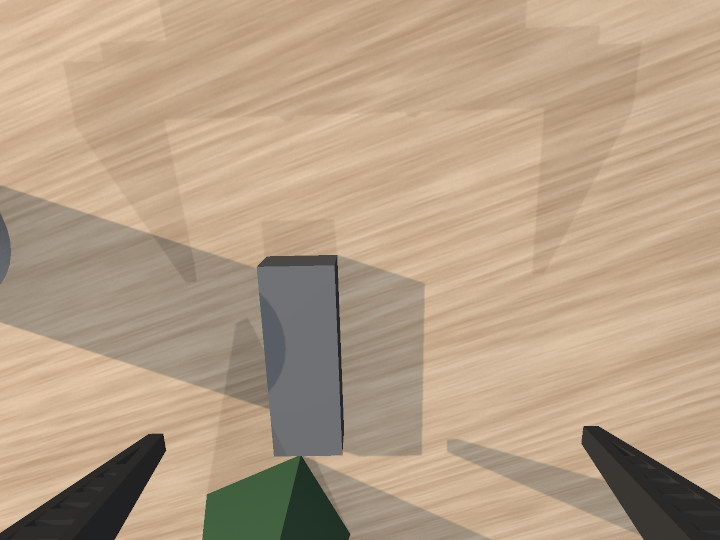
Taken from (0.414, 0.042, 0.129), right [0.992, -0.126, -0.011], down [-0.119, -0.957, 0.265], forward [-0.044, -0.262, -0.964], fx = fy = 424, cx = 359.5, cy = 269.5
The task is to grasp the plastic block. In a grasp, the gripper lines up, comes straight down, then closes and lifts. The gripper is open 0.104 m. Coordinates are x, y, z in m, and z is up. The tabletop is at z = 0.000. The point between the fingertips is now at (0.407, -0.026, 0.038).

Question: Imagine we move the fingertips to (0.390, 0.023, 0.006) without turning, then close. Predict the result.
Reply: The fingers miss it, and close on air.

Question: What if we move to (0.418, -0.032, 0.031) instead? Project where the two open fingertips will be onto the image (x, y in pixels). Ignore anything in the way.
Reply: (221, 437) and (609, 431)

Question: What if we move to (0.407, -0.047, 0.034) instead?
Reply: (192, 496) and (572, 491)
